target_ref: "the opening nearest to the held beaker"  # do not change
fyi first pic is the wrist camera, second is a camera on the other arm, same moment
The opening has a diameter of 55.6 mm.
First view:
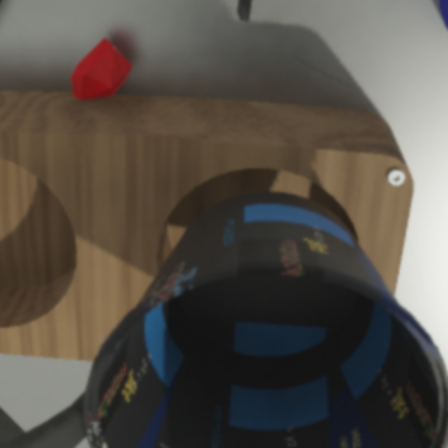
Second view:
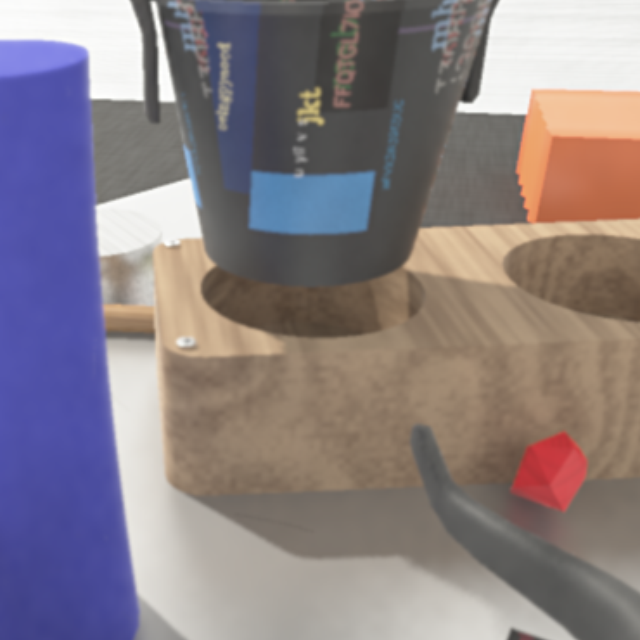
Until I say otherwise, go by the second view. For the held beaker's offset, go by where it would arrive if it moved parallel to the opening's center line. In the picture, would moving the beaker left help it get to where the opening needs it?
No
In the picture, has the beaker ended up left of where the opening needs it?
Yes
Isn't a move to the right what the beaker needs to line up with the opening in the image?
Yes
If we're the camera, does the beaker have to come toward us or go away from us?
away from us
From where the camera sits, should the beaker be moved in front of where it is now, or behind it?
behind
